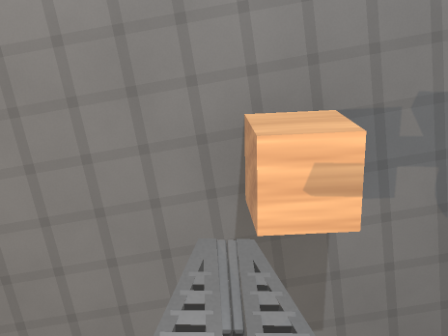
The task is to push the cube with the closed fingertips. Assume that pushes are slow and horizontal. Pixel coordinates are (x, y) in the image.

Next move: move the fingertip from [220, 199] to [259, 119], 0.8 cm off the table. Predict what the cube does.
It slides, and turns clockwise by about 40° (seen from above).

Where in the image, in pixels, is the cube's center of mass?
[298, 169]
